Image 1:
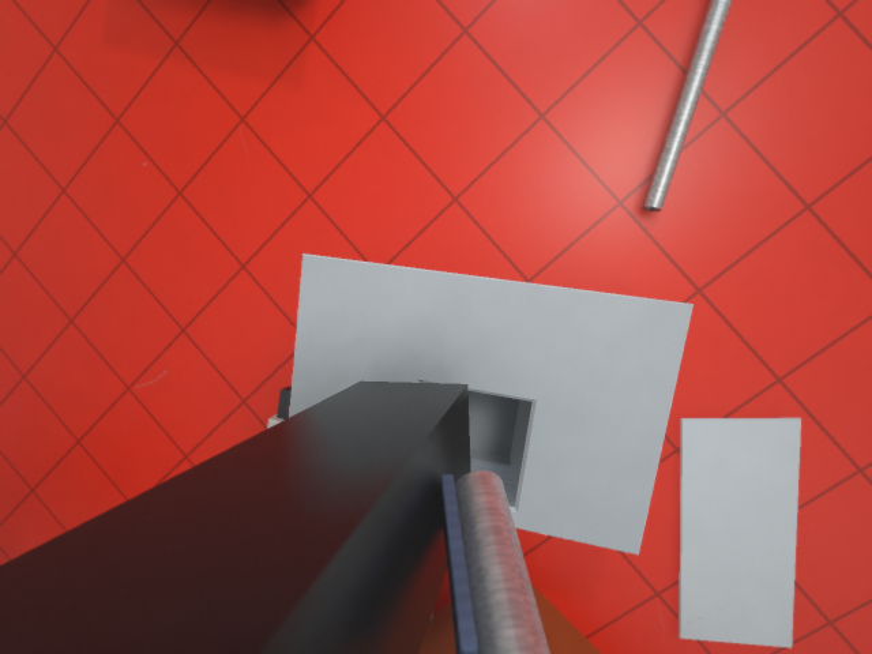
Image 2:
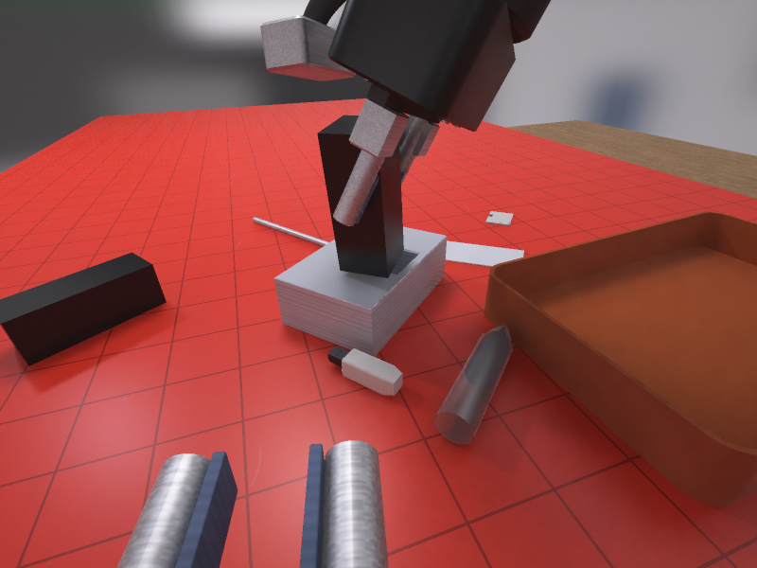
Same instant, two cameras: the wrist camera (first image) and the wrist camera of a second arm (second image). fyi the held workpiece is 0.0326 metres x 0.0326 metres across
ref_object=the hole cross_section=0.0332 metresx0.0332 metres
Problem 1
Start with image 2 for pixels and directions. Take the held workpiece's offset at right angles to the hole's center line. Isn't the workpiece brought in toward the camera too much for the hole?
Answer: Yes
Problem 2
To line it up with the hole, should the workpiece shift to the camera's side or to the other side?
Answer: the other side
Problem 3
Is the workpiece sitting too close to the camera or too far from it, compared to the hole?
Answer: Too close
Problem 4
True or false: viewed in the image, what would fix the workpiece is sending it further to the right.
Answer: True
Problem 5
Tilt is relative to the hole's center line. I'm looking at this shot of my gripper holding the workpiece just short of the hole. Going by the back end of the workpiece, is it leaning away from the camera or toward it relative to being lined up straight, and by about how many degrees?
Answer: Toward the camera, 6°
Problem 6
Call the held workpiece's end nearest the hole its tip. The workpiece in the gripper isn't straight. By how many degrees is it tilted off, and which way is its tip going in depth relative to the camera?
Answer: 6°, tip away from the camera
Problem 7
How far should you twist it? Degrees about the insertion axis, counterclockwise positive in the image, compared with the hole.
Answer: -10
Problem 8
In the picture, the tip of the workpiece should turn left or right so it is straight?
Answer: left
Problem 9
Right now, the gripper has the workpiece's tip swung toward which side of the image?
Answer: Right
